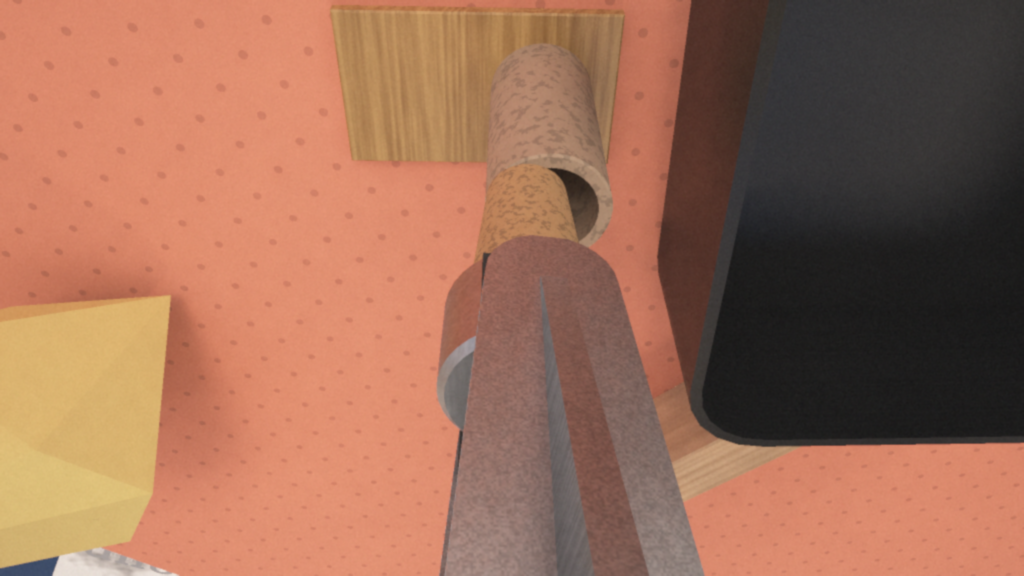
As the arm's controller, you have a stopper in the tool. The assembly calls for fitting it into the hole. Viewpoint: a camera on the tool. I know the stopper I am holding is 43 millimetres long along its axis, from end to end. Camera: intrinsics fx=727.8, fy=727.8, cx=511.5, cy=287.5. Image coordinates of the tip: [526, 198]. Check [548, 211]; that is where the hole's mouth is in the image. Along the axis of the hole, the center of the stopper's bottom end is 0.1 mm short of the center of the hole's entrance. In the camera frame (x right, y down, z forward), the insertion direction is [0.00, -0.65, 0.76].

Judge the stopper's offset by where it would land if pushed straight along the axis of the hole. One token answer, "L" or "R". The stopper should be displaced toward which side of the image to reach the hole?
R
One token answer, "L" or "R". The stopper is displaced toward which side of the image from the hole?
L
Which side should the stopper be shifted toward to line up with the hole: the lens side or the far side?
the far side
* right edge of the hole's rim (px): [598, 208]
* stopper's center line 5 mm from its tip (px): [527, 216]
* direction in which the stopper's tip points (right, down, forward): [0.00, -0.65, 0.76]
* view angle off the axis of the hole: 35 degrees
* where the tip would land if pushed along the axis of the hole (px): [526, 198]
